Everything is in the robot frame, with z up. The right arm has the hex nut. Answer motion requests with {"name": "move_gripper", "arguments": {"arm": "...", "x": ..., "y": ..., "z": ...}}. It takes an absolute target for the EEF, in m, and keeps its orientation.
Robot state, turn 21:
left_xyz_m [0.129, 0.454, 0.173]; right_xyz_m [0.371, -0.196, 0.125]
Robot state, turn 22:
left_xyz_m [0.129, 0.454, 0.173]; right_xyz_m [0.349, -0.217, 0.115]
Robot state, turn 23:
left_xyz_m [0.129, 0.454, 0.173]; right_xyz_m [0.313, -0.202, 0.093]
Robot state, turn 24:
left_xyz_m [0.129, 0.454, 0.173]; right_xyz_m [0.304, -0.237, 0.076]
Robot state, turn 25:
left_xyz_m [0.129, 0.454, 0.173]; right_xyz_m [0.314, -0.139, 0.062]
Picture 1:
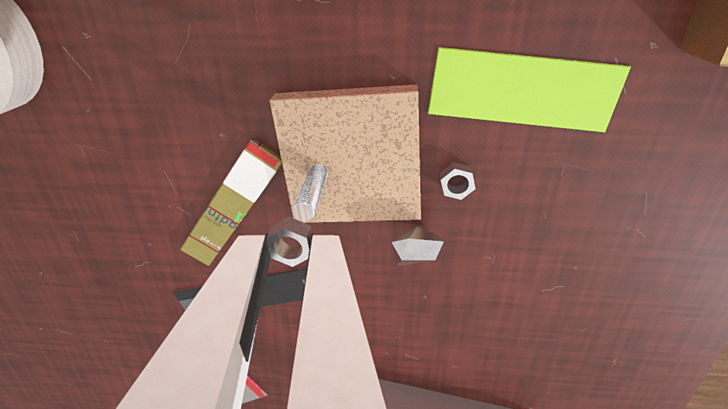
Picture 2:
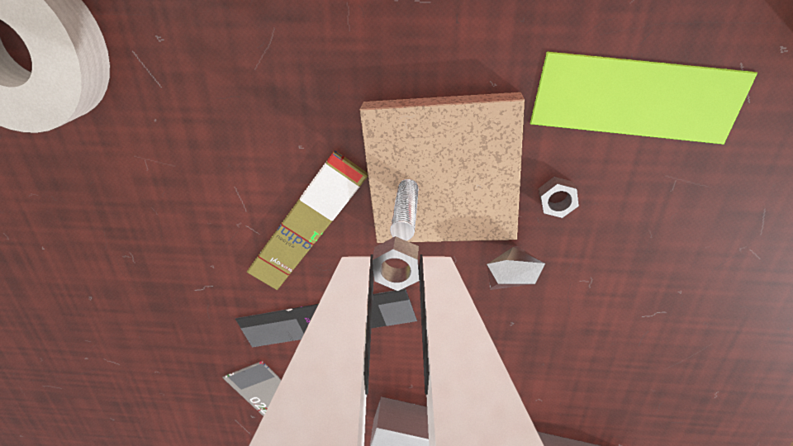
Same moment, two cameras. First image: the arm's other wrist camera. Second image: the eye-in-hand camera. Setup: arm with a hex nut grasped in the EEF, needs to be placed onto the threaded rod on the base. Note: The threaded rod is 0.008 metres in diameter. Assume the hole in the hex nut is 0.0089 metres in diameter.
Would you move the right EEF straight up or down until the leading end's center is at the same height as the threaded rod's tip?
{"name": "move_gripper", "arguments": {"arm": "right", "x": 0.314, "y": -0.139, "z": 0.048}}
